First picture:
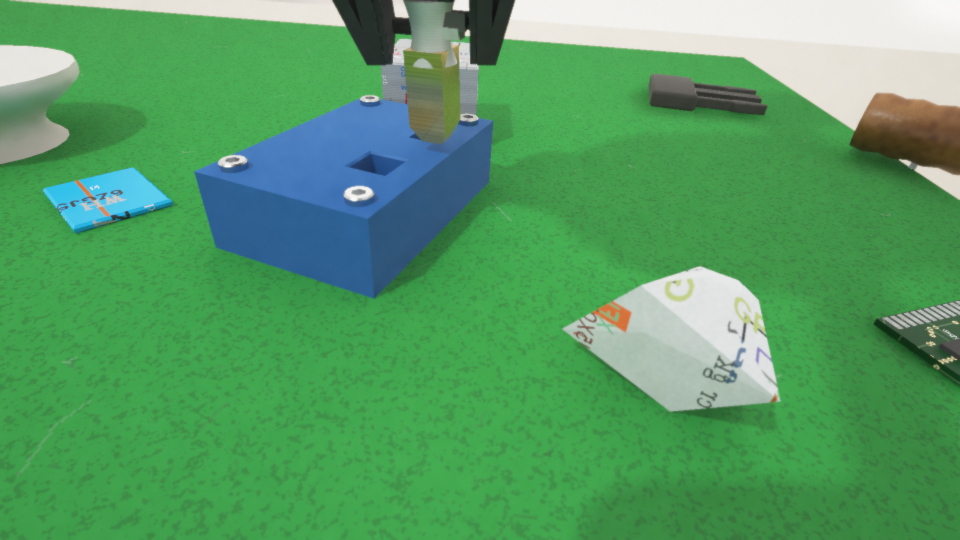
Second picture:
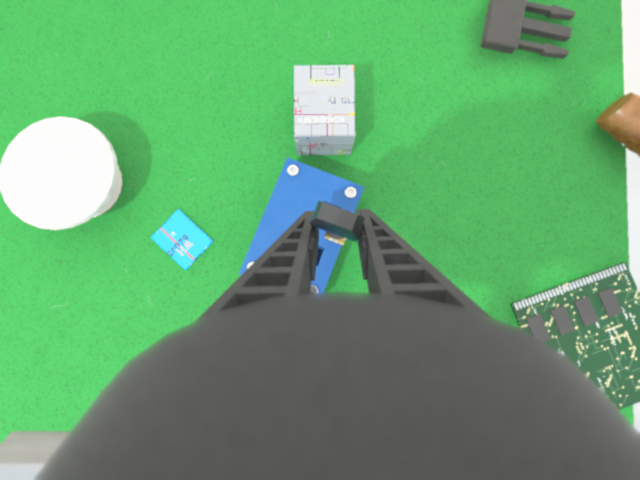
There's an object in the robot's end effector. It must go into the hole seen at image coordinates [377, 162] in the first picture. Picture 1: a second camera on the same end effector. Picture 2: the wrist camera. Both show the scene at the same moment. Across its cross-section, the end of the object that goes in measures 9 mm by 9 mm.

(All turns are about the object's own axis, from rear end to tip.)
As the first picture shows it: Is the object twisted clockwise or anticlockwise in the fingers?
Clockwise

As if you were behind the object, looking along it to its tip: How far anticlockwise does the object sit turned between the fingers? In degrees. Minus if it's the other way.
-22

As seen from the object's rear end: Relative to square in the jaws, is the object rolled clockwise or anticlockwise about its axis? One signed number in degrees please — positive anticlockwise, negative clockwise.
-22

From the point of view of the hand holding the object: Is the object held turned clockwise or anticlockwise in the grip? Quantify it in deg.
Clockwise, 22°

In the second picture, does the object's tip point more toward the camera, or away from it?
Away
